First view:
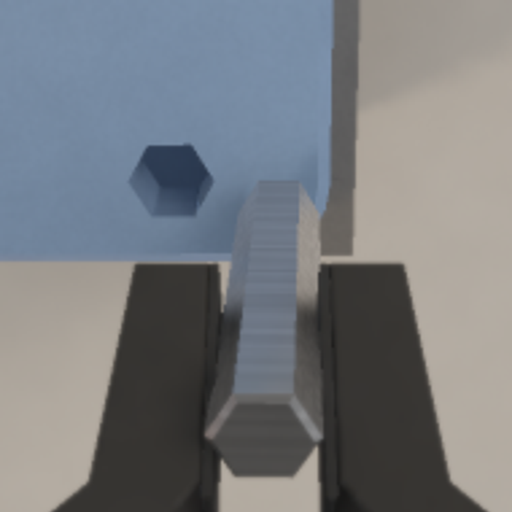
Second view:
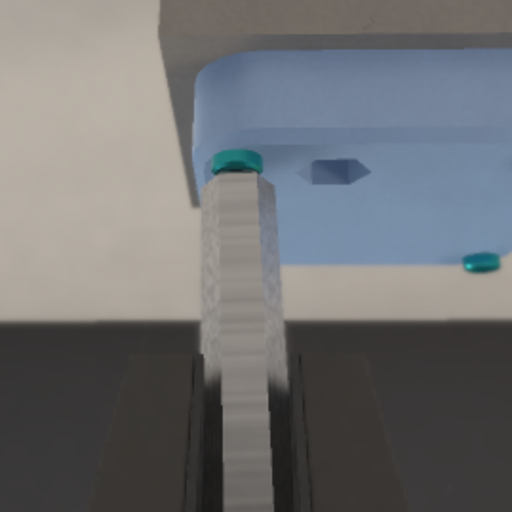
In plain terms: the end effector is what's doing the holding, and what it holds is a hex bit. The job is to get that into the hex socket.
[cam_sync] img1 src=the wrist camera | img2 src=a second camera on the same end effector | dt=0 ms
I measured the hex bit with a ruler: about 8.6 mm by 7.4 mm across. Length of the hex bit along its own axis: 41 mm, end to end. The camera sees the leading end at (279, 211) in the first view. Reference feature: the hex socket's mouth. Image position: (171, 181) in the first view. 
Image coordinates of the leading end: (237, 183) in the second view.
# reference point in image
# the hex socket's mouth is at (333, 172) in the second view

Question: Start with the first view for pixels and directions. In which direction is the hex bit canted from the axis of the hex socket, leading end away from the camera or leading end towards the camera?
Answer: towards
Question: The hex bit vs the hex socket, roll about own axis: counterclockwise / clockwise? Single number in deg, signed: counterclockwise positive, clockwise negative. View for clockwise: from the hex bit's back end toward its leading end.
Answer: 0
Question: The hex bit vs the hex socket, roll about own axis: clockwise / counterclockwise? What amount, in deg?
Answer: 0 deg
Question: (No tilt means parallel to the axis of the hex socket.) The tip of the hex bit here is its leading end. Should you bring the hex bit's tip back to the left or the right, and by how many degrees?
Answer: The left, 2°
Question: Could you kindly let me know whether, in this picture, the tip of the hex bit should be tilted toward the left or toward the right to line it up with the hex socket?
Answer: The tip should be tilted toward the left.
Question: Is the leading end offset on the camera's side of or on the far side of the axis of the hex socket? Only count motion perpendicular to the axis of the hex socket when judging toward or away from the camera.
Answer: far side
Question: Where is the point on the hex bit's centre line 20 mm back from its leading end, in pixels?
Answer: (272, 300)
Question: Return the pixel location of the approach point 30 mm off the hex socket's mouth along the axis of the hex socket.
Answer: (140, 295)
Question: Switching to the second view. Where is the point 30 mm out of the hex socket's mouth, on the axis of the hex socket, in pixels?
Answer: (355, 467)
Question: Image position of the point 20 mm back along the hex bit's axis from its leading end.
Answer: (244, 372)
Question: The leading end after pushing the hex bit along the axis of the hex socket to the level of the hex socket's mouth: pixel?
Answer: (237, 164)
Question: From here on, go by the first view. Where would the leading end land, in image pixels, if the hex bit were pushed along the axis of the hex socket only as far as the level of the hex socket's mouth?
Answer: (278, 204)
